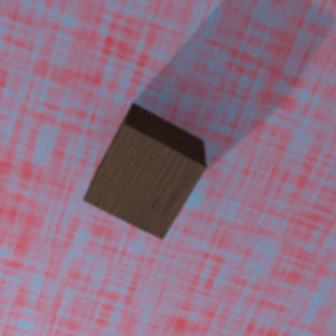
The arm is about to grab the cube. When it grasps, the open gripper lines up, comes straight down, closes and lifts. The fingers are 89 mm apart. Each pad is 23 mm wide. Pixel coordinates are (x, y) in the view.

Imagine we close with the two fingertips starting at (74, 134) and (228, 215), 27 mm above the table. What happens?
It's held firmly, and lifts cleanly.
